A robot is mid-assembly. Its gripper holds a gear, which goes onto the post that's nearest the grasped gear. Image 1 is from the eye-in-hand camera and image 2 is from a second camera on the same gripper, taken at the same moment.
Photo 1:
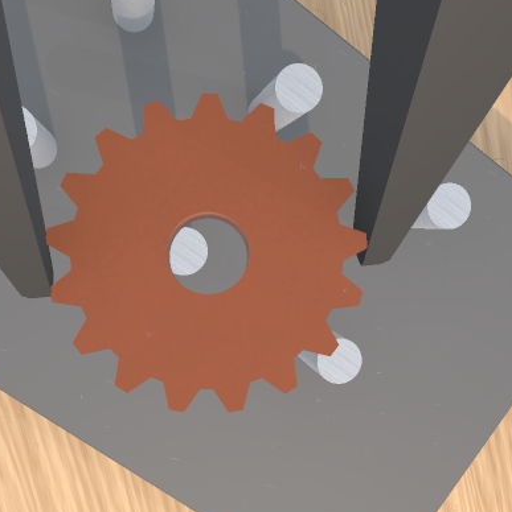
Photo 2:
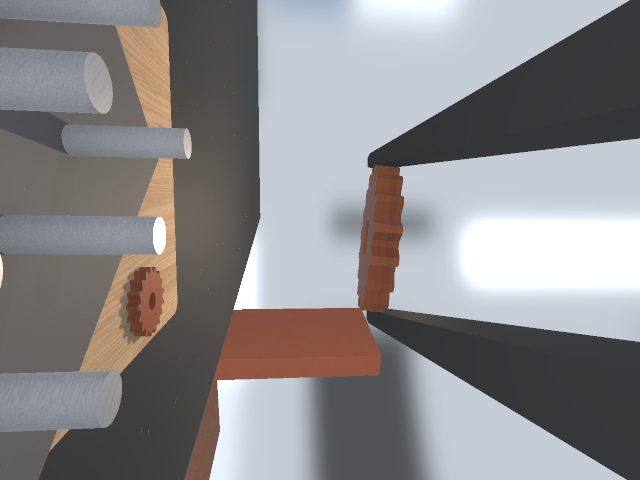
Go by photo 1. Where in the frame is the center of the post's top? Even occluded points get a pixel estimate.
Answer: [183, 251]
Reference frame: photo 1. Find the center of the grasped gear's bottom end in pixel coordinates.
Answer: [208, 256]
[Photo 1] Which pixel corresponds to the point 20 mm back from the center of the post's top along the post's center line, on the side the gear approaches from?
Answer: [188, 254]
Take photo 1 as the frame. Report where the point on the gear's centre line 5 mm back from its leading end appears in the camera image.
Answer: [208, 254]
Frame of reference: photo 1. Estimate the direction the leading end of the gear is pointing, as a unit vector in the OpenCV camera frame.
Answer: [-0.05, 0.02, 1.00]
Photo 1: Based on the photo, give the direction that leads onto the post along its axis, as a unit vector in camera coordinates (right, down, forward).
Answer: [-0.15, -0.11, 0.98]
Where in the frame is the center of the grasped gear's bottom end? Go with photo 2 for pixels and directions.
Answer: [365, 237]
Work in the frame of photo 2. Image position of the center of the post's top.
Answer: [159, 235]
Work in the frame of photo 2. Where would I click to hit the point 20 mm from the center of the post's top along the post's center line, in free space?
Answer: [217, 236]
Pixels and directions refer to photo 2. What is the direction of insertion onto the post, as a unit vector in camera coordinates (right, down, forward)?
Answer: [-1.00, -0.01, -0.10]
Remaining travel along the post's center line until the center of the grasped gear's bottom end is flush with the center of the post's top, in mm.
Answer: 74.0 mm
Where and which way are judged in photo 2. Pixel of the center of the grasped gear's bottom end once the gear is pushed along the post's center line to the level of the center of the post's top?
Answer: [157, 236]
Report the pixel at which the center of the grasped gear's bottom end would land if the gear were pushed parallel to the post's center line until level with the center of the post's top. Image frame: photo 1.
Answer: [182, 243]
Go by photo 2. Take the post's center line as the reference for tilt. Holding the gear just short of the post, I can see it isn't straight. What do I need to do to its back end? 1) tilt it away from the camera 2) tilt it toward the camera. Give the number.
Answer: 1
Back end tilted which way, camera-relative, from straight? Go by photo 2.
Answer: Toward the camera.
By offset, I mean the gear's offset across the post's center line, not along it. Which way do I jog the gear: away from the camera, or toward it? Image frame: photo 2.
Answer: away
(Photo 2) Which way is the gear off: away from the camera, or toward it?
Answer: toward
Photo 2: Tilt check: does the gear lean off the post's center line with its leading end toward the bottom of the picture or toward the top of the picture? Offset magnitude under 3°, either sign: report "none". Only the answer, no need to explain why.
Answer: Up
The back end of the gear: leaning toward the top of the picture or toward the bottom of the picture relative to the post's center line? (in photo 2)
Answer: Down
